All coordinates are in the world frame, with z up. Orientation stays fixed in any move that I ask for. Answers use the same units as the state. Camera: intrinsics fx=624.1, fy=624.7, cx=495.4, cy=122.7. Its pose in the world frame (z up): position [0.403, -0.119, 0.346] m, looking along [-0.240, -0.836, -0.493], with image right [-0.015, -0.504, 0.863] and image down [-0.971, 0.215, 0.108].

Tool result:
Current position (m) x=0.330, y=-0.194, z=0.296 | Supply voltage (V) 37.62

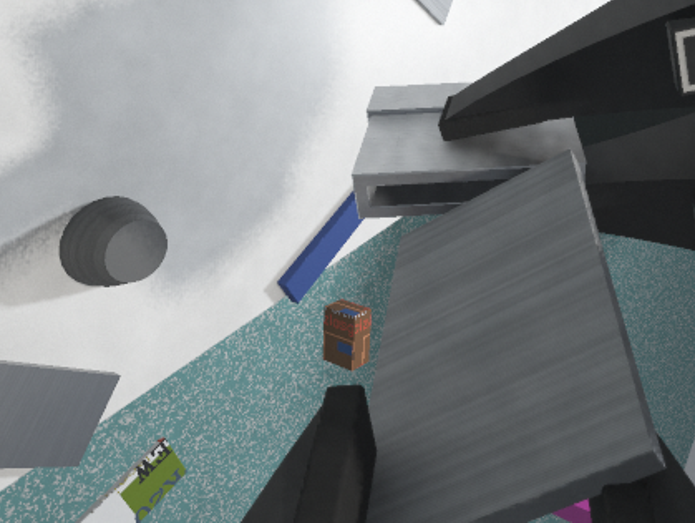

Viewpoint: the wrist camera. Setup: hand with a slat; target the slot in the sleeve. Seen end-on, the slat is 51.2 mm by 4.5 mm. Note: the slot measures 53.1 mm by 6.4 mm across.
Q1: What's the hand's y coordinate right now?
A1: -0.194
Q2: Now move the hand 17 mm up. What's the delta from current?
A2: x=0.000, y=0.000, z=0.017
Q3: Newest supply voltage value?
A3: 37.62 V
